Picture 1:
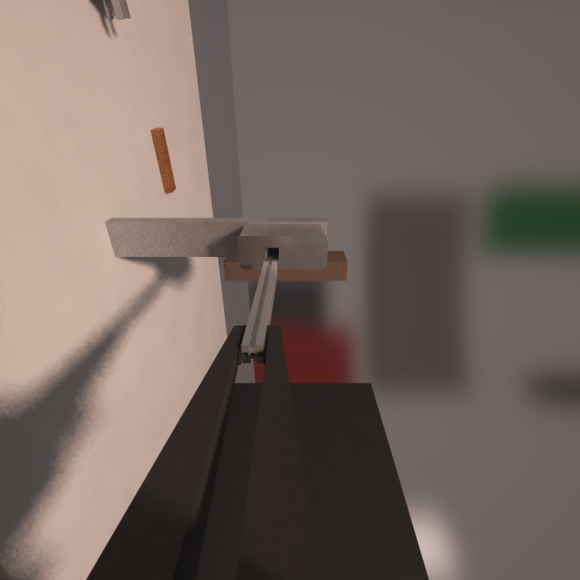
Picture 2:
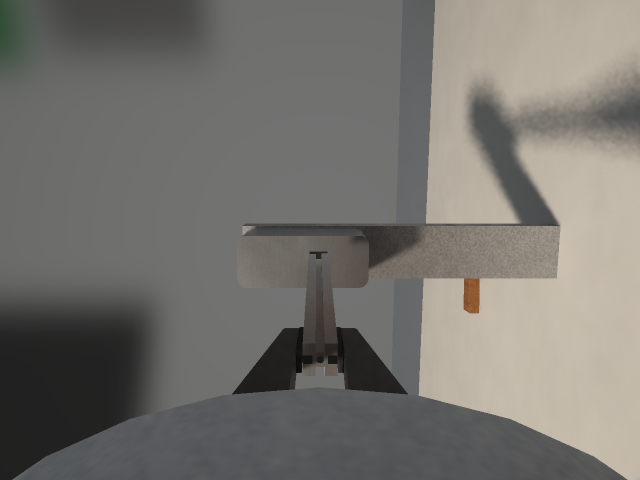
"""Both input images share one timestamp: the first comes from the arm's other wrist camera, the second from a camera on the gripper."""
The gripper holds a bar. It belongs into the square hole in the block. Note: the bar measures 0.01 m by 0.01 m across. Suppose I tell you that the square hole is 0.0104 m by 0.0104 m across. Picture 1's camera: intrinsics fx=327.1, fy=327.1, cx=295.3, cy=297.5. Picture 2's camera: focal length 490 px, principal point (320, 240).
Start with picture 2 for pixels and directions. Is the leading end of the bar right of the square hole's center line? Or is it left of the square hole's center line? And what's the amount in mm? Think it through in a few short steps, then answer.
Tip at (318, 263), square hole at (318, 261)
Gap along the axis ≈ 20.6 mm
Pushed straight in, it lands at (318, 256)
Its miss has a component of 0.0 px left
Scale that way ≈ 1.83 px/mm
Offset = 0.0 / 1.83 = 0.0 mm
Answer: 0.0 mm

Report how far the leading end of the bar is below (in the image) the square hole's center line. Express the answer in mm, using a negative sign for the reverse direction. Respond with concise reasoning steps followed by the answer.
Tip at (318, 263), square hole at (318, 261)
Gap along the axis ≈ 20.6 mm
Pushed straight in, it lands at (318, 256)
Its miss has a component of 5.0 px up in the image
Scale that way ≈ 1.8 px/mm
Offset = 5.0 / 1.8 = 2.8 mm
Answer: -2.8

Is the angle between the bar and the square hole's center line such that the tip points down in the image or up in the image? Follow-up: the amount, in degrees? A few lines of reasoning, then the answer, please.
Tip at (318, 263)
50 mm back along its center line: (319, 294)
If it were straight, that would be at (318, 287)
The difference has a component of 6.9 px down in the image
At about 2.4 px/mm, that's 6.9 / 2.4 = 2.9 mm
Its tail end leans asin(2.9 / 50) = 3° that way, so its tip points up in the image
Answer: Up, 3°

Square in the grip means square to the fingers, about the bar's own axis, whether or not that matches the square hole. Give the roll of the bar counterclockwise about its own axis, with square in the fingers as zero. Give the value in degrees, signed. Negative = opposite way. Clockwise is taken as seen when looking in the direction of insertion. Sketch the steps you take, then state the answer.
Across its tip, its midline runs from (308, 263) to (328, 263)
Square in the fingers, that would run from (308, 263) to (328, 263)
So it's rolled about 0°
Answer: 0

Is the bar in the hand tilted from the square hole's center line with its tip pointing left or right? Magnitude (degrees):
0°
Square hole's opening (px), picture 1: (272, 253)
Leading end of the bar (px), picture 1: (270, 267)
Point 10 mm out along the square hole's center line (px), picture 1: (271, 258)
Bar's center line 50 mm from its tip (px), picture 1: (264, 296)
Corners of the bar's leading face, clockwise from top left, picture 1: (263, 261), (277, 261), (277, 273), (264, 273)
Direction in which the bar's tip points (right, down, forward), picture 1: [0.01, -0.45, 0.89]
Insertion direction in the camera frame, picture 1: [0.00, -0.50, 0.87]
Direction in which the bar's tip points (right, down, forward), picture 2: [-0.01, -0.20, 0.98]
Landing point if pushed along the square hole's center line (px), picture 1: (272, 257)
